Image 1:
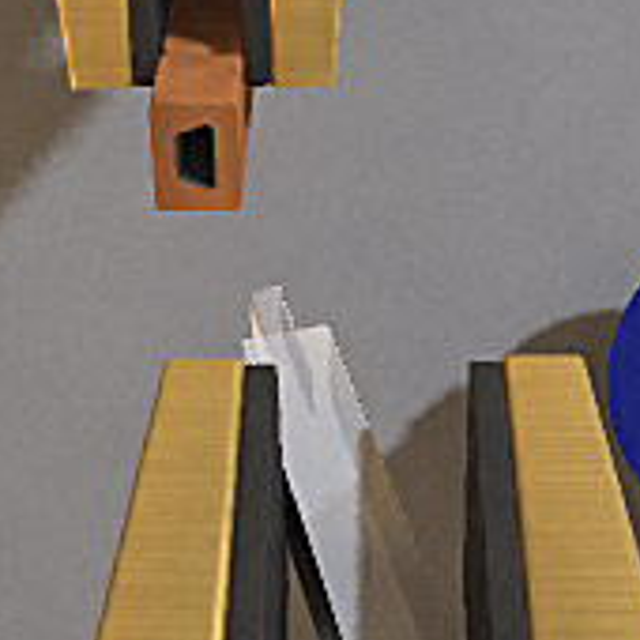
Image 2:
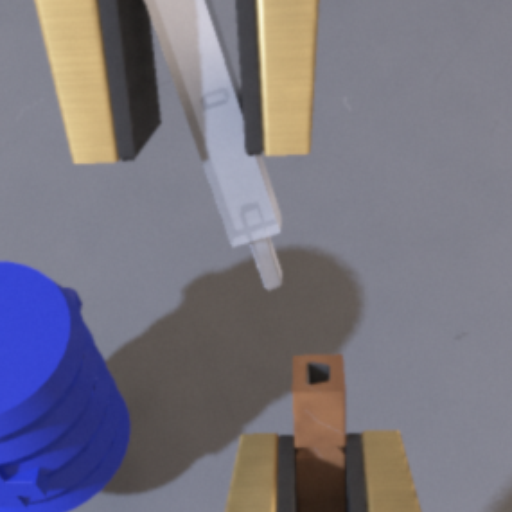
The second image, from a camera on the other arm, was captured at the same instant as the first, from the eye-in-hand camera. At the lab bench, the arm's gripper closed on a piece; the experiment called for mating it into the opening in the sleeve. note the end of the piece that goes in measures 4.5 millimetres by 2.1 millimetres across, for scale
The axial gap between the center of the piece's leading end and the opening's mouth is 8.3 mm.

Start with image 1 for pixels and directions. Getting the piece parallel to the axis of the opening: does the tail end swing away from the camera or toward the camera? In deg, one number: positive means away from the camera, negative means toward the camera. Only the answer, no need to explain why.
-4
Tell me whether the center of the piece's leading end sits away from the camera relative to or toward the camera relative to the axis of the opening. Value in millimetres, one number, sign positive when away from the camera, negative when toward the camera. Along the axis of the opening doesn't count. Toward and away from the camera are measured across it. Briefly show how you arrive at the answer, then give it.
Image 1: tip at [264, 309], opening at [195, 157]
Image 2: tip at [274, 283], opening at [318, 372]
Let g be the gap along the axis, d the offset away from image 1's camera, and s the offset to the right in image 1
s ≈ 5.9 mm
In image 1 it looks 9.5 mm out along the axis: 0.49 g + 0.87 d - 0.04 s = 9.5
In image 2 it looks 10.9 mm out along the axis: 0.86 g + 0.51 d + 0.07 s = 10.9
Solving: g = 8.3 mm, d = 6.5 mm
Answer: 6.5
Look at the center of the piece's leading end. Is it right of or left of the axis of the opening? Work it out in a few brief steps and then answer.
Tip at [264, 309], opening at [195, 157]
Gap along the axis ≈ 8.3 mm
Pushed straight in, it lands at [269, 245]
Its miss has a component of 83.7 px right
Scale that way ≈ 14.07 px/mm
Offset = 83.7 / 14.07 = 5.9 mm
Answer: right
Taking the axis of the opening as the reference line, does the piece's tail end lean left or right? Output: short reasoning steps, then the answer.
Tip at [264, 309]
30 mm back along its center line: [383, 637]
If it were straight, that would be at [239, 612]
The difference has a component of 148.2 px right
At about 17.94 px/mm, that's 148.2 / 17.94 = 8.3 mm
Its tail end leans asin(8.3 / 30) = 16° that way, so its tip points left
Answer: right
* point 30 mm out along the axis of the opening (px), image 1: [155, 415]
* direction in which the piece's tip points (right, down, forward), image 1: [-0.23, -0.60, 0.77]
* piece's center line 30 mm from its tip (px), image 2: [188, 27]
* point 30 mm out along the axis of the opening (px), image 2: [311, 117]
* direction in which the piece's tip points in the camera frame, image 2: [0.30, 0.86, 0.42]
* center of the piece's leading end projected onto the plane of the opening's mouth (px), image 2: [278, 344]
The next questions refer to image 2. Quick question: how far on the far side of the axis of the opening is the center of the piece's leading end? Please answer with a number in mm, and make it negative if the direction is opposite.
7.4
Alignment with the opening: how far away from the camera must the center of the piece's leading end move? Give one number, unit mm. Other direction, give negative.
-7.4
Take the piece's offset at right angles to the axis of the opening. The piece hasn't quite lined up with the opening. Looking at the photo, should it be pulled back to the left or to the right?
It should be pulled back to the right.
